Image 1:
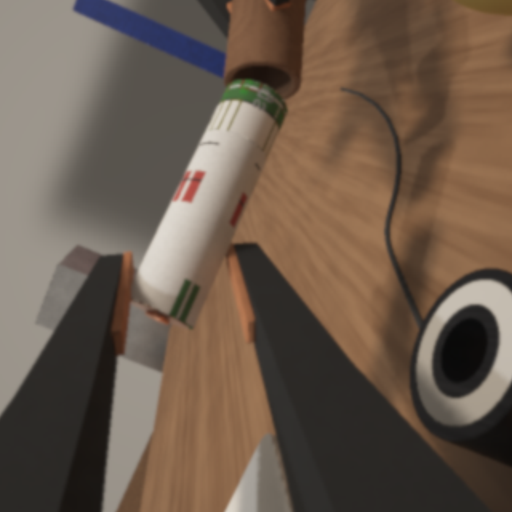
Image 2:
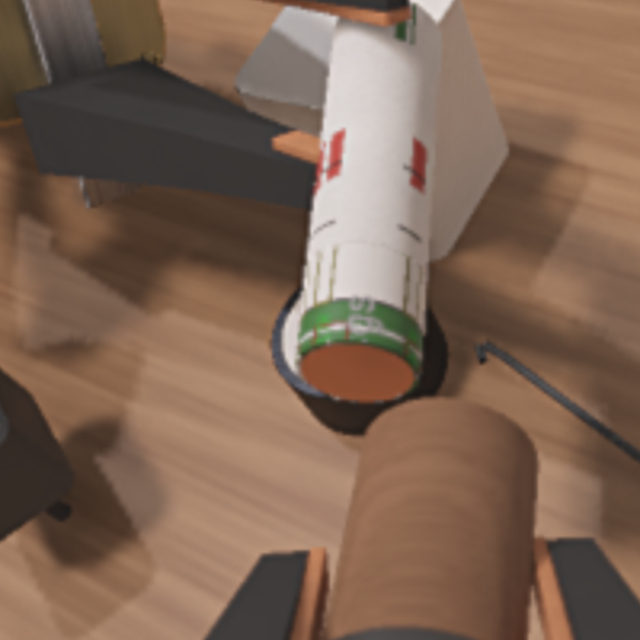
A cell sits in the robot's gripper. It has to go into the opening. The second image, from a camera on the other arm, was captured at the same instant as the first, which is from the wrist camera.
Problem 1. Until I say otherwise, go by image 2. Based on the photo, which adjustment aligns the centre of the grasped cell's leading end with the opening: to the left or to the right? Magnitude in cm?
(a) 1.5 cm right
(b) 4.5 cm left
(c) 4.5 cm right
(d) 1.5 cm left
a

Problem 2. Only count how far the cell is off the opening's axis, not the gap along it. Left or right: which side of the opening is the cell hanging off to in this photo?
left

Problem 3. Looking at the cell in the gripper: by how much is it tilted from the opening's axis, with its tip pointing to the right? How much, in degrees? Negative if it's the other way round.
+5.4

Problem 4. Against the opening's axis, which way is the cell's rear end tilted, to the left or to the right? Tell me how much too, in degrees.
5.4° left

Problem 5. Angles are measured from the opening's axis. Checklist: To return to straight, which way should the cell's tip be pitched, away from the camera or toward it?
The tip should be pitched 16.7° toward the camera.

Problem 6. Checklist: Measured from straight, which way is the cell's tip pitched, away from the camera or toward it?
The tip is pitched 16.7° away from the camera.
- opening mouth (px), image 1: [261, 84]
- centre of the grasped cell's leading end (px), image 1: [257, 100]
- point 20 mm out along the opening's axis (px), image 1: [257, 142]
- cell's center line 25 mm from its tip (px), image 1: [222, 176]
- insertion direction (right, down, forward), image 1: [0.10, -0.95, 0.28]
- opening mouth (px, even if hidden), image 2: [450, 459]
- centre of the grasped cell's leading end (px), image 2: [357, 374]
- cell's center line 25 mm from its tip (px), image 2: [370, 232]
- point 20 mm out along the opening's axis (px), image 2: [463, 360]
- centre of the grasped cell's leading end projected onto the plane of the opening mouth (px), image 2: [340, 447]
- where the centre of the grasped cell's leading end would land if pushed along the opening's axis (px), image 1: [261, 55]

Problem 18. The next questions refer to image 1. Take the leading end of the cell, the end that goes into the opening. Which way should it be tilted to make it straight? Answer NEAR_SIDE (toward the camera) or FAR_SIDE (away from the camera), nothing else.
NEAR_SIDE

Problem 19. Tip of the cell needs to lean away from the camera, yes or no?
No
